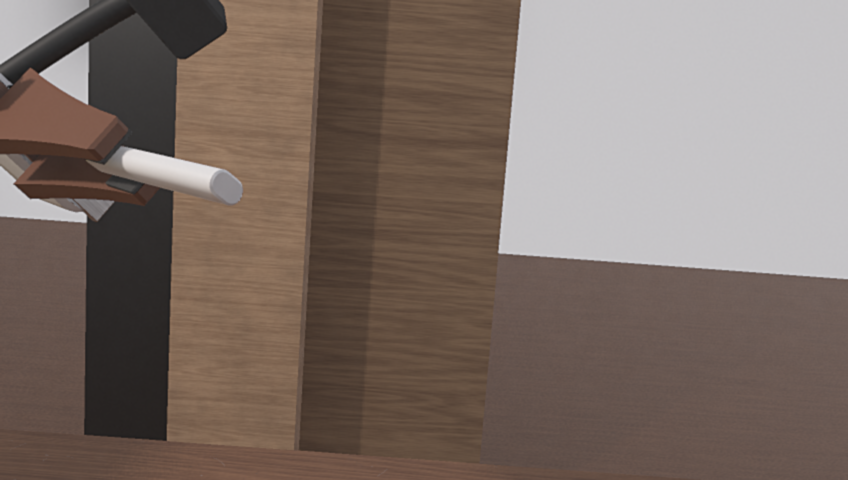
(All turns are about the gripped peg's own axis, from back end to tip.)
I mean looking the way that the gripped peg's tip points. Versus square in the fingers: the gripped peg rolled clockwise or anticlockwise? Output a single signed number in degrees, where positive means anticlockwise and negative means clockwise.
-8

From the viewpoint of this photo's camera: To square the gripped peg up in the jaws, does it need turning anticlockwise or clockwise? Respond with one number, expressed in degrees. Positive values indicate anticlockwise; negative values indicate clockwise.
-8
